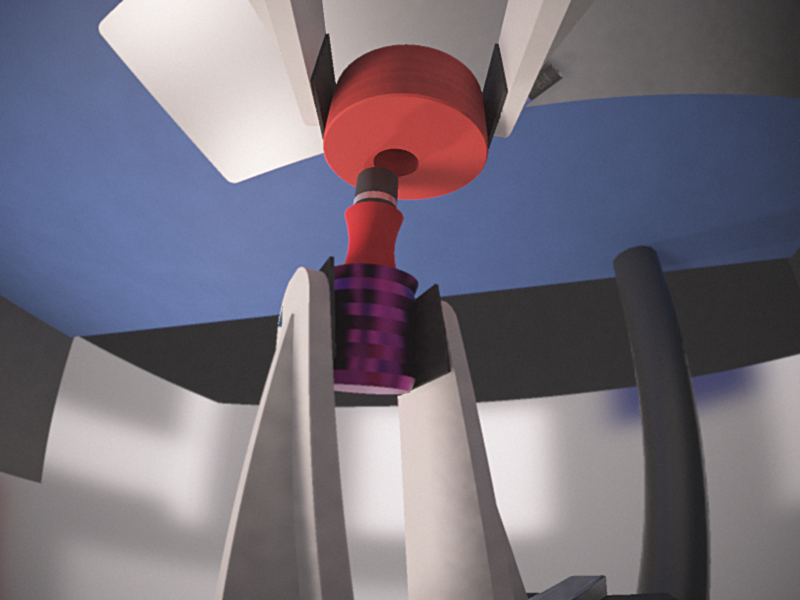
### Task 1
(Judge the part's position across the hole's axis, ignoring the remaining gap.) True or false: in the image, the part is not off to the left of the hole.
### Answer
False
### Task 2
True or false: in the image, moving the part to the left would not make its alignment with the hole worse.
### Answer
False
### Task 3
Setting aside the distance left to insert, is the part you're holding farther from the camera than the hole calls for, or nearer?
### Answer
Farther
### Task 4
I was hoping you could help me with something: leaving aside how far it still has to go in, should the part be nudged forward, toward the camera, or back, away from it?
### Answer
forward
